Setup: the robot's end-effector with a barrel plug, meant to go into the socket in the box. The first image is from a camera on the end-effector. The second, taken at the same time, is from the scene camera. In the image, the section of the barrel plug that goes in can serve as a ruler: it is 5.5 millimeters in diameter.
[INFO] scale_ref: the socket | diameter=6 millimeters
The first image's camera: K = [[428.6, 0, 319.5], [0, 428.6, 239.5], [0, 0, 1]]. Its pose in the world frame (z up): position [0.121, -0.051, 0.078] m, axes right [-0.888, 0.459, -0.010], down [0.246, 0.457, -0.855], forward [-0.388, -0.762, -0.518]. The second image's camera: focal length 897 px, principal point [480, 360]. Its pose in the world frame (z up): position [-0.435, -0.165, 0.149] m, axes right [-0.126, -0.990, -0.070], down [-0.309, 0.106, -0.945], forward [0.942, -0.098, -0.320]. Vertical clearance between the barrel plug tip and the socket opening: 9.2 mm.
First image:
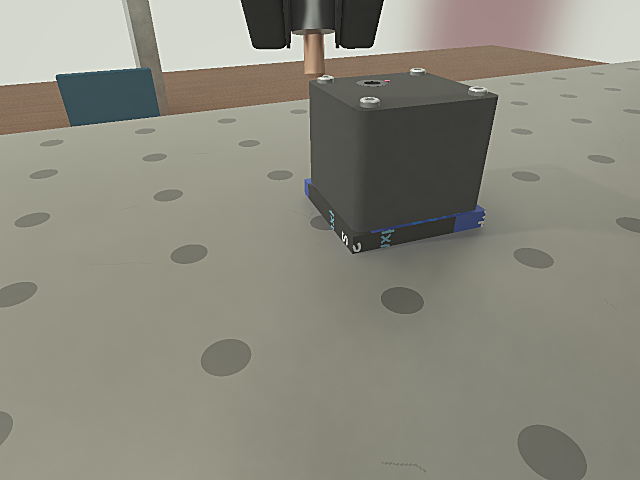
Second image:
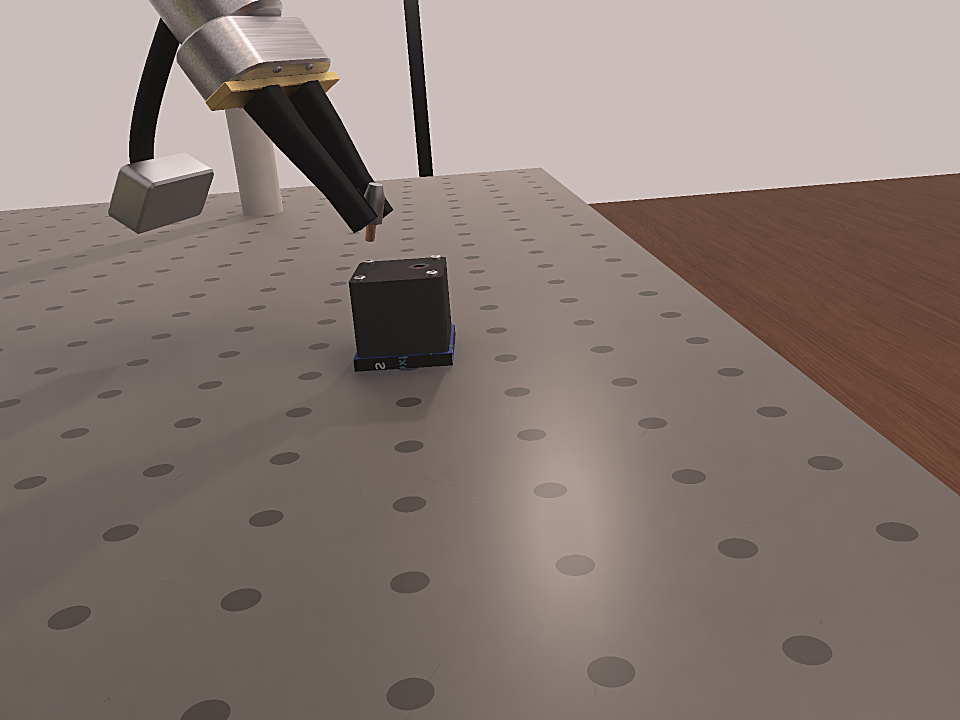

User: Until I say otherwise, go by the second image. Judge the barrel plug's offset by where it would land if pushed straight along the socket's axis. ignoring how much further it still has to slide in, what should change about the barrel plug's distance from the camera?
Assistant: make it closer
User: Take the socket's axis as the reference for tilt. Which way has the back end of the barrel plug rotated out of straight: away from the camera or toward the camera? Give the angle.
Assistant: Toward the camera, 5°
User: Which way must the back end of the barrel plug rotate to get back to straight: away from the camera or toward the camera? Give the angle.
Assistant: Away from the camera, 5°
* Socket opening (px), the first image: [372, 83]
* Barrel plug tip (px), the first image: [314, 77]
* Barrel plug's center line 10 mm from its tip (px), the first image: [313, 36]
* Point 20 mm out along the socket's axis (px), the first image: [375, 20]
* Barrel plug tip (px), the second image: [369, 241]
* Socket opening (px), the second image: [419, 266]
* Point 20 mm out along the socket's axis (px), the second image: [415, 228]
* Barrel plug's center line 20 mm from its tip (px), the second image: [373, 206]
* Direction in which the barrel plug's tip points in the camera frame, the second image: [-0.15, 0.92, 0.37]
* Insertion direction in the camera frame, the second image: [0.07, 0.95, 0.32]
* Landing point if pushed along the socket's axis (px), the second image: [371, 257]
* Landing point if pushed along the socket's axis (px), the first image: [315, 111]
